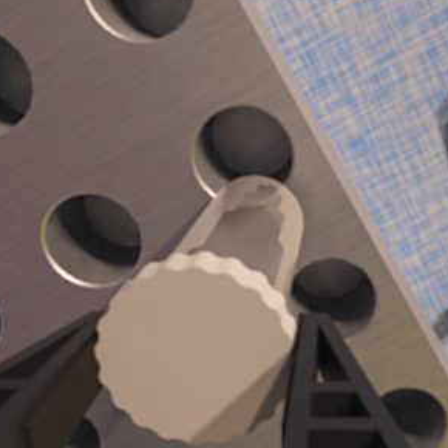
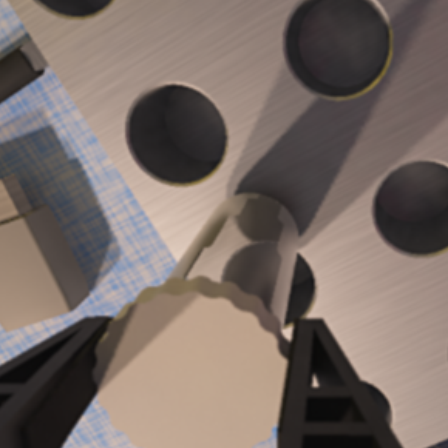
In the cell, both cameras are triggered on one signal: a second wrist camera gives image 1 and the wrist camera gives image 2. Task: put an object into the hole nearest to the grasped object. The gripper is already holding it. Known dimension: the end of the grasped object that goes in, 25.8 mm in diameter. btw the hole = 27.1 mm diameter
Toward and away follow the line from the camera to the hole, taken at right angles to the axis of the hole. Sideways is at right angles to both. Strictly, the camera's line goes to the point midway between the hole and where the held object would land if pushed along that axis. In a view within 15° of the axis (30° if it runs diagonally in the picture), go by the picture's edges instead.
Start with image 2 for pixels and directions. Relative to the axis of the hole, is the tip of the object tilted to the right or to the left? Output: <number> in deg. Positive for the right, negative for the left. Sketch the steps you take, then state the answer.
Tip at (252, 237)
50 mm back along its center line: (222, 309)
If it were straight, that would be at (212, 308)
The difference has a component of 9.6 px to the right
At about 4.91 px/mm, that's 9.6 / 4.91 = 2.0 mm
Its back end leans asin(2.0 / 50) = 2° that way, so its tip points to the left
Answer: -2

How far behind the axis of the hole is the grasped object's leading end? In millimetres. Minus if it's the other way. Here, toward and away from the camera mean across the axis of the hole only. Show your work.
Image 2: tip at (252, 237), hole at (269, 286)
Image 1: tip at (256, 221), hole at (243, 156)
Let g be the gap along the axis, d the offset away from image 2's camera, and s the offset to the right in image 2
s ≈ -10.2 mm
In image 2 it looks -11.0 mm out along the axis: 0.39 g + 0.92 d + 0.06 s = -11.0
In image 1 it looks 13.7 mm out along the axis: 0.22 g - 0.97 d + 0.07 s = 13.7
Solving: g = 5.5 mm, d = -13.6 mm
Answer: -13.6
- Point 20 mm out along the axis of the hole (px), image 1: (235, 172)
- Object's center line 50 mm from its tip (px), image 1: (226, 289)
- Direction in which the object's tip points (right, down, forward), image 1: [0.00, -0.34, 0.94]
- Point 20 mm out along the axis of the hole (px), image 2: (258, 313)
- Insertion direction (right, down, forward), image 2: [0.04, -0.34, 0.94]
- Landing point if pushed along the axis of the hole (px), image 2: (255, 232)
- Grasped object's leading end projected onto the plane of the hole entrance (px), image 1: (258, 215)
